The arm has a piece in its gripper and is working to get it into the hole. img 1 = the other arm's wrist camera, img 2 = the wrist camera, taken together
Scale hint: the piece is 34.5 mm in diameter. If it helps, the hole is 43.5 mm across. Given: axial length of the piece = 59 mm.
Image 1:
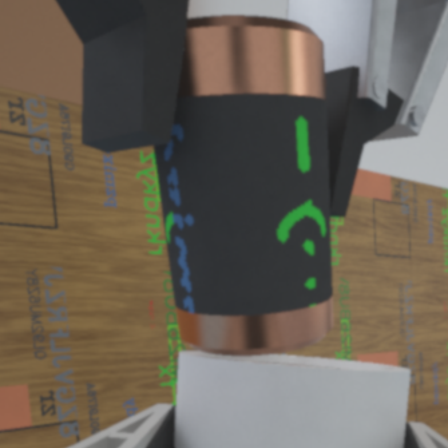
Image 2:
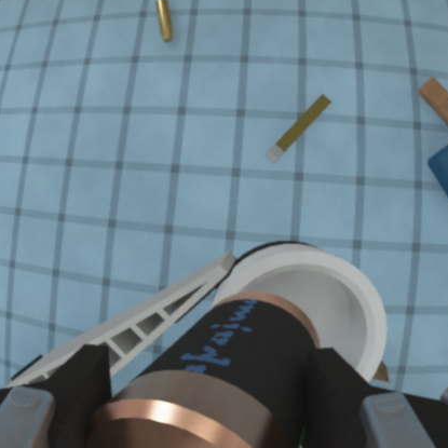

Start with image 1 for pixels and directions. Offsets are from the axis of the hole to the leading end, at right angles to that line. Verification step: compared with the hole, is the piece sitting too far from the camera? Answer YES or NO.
NO

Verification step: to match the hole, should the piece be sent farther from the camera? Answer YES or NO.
YES

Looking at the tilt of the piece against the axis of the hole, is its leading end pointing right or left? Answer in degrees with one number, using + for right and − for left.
8

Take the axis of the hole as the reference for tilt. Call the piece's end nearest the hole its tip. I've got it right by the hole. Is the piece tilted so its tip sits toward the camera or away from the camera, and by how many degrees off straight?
Tip away from the camera, 15°

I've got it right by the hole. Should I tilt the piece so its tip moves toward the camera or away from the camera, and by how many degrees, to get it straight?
Tip toward the camera, 15°
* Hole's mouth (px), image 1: [296, 360]
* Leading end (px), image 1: [258, 335]
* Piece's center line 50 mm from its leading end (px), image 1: [237, 87]
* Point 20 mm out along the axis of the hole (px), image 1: [302, 276]
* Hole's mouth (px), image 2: [298, 343]
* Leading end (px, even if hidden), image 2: [258, 347]
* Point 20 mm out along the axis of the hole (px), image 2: [310, 369]
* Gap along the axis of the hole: 5 mm
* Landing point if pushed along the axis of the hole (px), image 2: [258, 341]
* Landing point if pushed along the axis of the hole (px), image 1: [256, 358]

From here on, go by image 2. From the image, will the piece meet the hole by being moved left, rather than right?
No
